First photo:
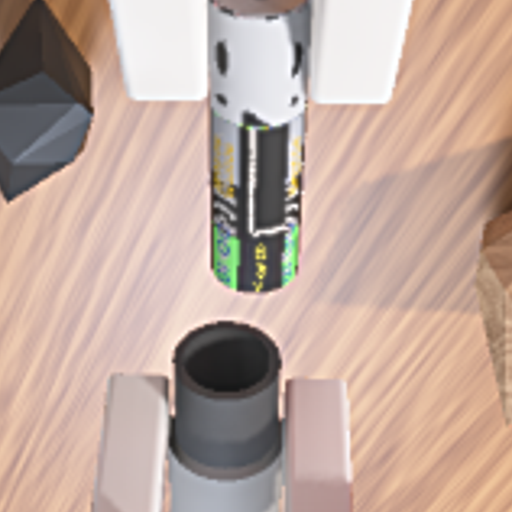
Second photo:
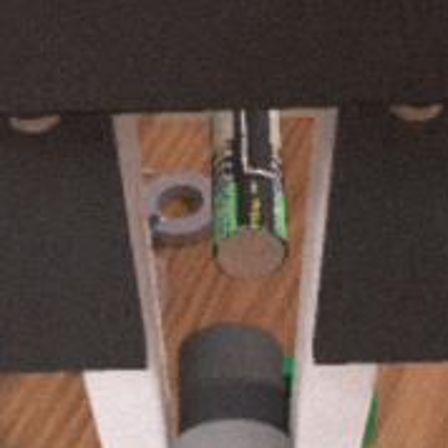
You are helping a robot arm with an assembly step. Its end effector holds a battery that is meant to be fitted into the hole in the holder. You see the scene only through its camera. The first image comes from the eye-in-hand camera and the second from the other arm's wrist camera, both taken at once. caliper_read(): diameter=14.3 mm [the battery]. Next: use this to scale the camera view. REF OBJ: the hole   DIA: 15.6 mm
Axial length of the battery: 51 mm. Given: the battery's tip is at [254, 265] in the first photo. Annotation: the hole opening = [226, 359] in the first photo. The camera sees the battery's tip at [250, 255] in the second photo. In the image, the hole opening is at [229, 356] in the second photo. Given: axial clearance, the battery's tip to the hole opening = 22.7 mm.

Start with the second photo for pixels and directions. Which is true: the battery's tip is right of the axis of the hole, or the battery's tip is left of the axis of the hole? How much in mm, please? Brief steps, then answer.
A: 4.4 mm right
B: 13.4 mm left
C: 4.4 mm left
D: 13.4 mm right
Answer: Tip at [250, 255], hole at [229, 356]
Gap along the axis ≈ 22.7 mm
Pushed straight in, it lands at [253, 356]
Its miss has a component of 23.9 px right
Scale that way ≈ 5.46 px/mm
Offset = 23.9 / 5.46 = 4.4 mm
Answer: A

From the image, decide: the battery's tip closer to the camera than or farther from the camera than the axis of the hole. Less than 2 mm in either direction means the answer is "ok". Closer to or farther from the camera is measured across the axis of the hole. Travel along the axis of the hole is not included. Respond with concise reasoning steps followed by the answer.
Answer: The second photo: tip at [250, 255], hole at [229, 356]
The first photo: tip at [254, 265], hole at [226, 359]
Let g be the gap along the axis, d the offset away from the second photo's camera, and s the offset to the right in the second photo
s ≈ 4.4 mm
In the second photo it looks 18.3 mm out along the axis: 0.81 g - 0.59 d + 0.01 s = 18.3
In the first photo it looks 15.5 mm out along the axis: 0.68 g + 0.73 d - 0.03 s = 15.5
Solving: g = 22.7 mm, d = 0.2 mm
Answer: ok
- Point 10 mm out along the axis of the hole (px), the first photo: [227, 319]
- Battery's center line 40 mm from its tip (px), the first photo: [258, 54]
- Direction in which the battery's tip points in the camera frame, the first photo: [-0.01, 0.69, 0.73]
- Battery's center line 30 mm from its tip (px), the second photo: [245, 133]
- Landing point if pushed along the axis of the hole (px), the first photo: [251, 359]
